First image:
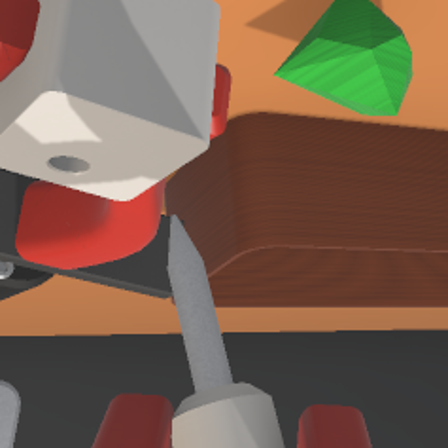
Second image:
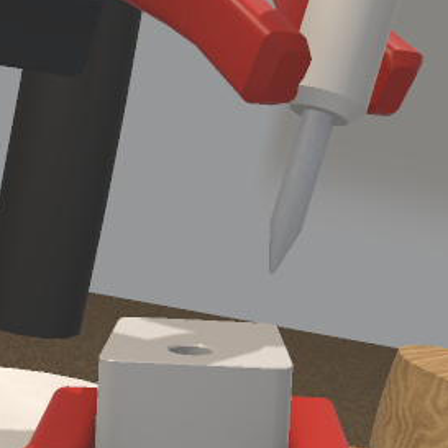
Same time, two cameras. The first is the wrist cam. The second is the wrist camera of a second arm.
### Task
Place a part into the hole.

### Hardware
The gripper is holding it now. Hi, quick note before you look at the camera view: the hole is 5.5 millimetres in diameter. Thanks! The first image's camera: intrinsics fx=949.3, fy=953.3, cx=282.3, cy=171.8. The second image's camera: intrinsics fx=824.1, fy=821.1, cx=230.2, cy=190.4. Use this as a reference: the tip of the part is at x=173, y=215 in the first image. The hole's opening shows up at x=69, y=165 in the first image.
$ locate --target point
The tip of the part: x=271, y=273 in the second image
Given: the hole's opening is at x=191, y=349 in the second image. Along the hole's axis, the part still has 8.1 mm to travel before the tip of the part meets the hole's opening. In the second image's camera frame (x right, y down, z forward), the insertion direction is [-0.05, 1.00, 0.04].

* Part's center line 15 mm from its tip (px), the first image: x=200, y=328
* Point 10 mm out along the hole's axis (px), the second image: x=195, y=268
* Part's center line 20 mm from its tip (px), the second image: x=312, y=136
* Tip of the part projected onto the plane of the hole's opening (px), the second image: x=267, y=332
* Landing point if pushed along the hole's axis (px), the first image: x=179, y=157
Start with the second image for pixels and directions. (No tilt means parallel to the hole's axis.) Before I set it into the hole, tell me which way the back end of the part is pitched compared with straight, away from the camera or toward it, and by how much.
Away from the camera by 10.5°
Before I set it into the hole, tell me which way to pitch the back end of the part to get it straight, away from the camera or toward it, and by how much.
Toward the camera by 10.5°
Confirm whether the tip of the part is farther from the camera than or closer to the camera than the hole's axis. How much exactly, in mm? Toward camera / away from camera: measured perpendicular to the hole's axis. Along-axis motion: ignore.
12.3 mm farther
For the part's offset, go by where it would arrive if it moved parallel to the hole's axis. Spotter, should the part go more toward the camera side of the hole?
Yes
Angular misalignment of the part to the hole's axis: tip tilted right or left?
Left
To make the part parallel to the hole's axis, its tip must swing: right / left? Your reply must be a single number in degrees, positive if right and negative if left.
14.1
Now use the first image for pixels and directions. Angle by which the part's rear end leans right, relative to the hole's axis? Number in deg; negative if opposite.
17.2
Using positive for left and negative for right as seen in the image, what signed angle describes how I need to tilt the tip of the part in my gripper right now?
-17.2°
